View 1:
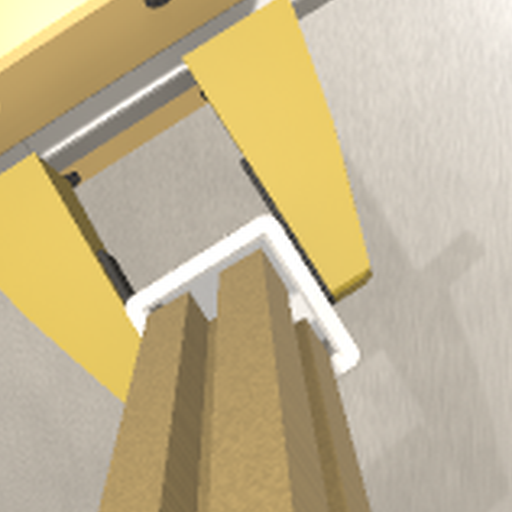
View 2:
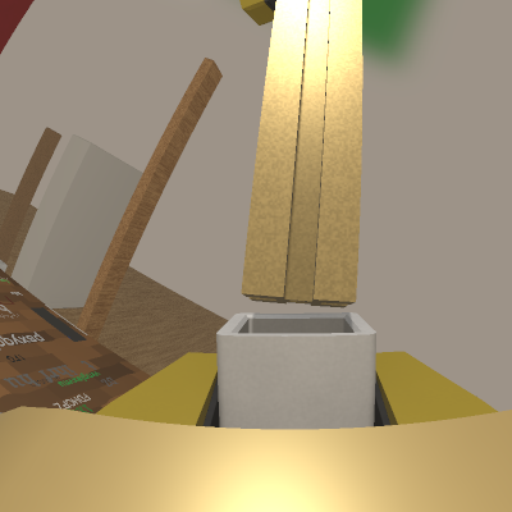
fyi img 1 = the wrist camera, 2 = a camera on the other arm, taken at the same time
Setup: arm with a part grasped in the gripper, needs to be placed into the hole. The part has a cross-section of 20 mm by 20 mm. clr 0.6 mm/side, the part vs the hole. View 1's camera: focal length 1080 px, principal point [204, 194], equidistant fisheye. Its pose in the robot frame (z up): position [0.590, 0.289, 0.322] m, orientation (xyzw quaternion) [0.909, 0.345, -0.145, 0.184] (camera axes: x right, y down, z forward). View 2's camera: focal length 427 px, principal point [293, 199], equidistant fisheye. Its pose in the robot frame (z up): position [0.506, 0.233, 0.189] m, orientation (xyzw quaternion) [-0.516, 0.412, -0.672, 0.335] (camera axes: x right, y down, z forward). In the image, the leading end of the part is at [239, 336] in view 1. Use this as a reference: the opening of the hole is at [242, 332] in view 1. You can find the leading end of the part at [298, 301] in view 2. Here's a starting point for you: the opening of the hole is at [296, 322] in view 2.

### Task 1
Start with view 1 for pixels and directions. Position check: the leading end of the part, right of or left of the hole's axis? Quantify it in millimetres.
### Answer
0 mm
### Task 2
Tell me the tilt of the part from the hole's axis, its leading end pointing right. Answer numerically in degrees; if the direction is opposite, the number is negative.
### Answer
-1
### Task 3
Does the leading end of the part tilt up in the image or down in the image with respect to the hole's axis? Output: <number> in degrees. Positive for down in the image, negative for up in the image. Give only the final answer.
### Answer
-11
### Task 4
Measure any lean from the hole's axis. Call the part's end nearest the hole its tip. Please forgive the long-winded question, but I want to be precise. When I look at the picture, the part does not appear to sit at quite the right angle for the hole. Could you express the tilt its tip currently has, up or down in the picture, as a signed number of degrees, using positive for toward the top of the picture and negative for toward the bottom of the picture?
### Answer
+11°
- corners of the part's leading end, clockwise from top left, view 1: [147, 315], [261, 247], [329, 356], [217, 420]
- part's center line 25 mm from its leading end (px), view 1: [240, 396]
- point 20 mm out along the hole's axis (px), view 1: [240, 350]
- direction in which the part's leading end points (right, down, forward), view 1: [0.02, -0.18, 0.98]
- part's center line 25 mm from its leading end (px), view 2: [307, 181]
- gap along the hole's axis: 4 mm
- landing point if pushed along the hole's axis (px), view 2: [298, 323]
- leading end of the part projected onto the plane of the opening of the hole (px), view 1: [239, 332]
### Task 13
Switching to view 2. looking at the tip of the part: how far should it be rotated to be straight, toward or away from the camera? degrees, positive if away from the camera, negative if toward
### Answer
+10°
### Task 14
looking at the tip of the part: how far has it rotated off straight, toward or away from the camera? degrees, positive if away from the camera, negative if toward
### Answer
-10°
